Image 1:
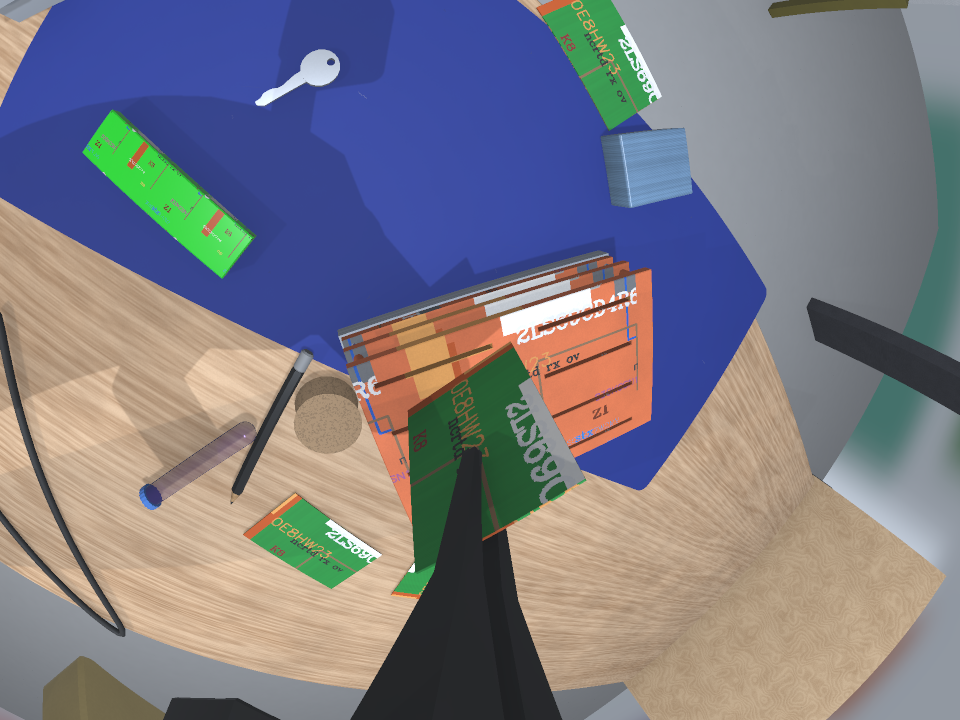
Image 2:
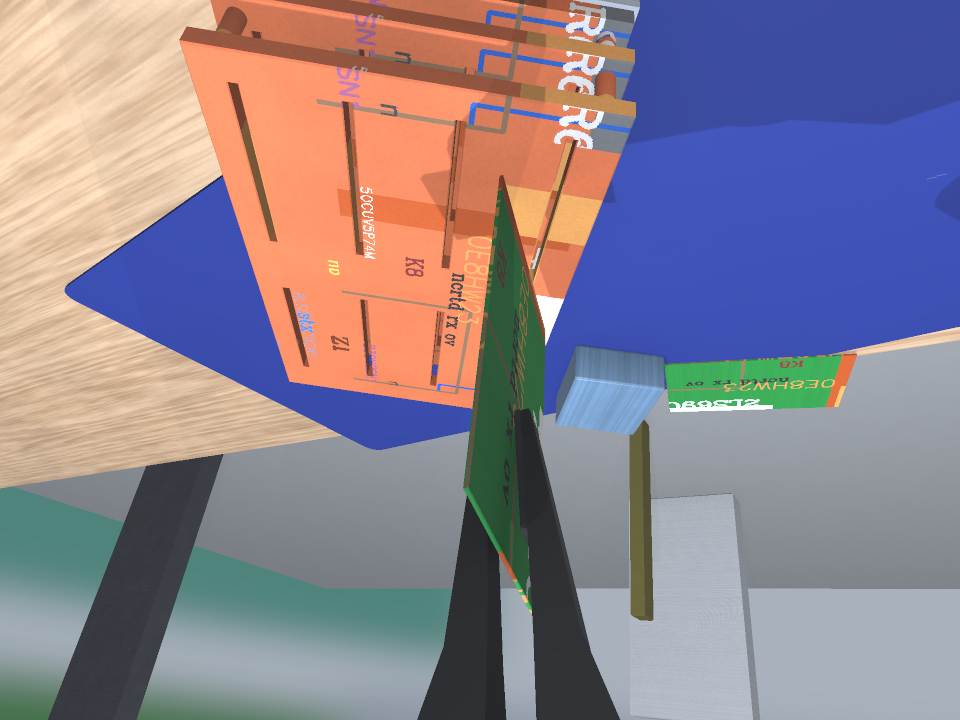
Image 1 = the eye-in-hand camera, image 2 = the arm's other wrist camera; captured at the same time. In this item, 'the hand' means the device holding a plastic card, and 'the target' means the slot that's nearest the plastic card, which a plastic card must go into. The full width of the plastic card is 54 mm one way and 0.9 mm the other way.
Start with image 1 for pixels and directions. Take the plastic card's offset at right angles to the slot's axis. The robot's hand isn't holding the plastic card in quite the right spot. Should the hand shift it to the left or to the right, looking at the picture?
It should shift it to the left.
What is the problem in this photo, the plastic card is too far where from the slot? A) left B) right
B
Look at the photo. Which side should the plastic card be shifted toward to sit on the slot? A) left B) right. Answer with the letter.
A
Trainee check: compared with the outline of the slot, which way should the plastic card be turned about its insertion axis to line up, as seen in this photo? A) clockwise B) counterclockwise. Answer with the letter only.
A
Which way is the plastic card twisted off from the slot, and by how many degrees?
Counterclockwise, 23°
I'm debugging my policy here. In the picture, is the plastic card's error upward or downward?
Downward
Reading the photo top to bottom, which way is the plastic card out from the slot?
Toward the bottom
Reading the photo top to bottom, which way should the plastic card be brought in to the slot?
Toward the top
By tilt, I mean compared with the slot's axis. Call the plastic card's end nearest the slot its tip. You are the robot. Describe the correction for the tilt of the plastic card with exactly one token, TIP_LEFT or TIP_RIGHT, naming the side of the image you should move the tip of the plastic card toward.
TIP_LEFT
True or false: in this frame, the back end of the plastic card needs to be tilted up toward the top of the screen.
True
